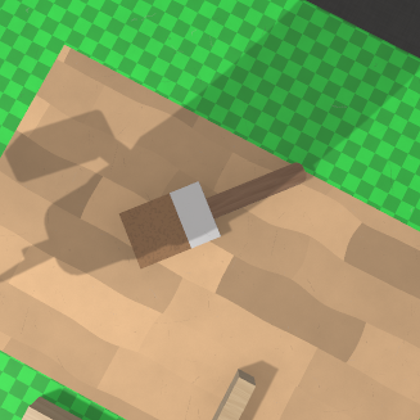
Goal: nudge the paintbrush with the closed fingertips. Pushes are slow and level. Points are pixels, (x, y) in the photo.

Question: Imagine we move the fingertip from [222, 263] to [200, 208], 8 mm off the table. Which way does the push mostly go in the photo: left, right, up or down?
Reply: up

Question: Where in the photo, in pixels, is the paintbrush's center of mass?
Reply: [201, 212]

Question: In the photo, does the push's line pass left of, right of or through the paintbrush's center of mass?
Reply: Through it

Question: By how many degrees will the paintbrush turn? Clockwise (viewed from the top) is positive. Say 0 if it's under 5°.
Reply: 0
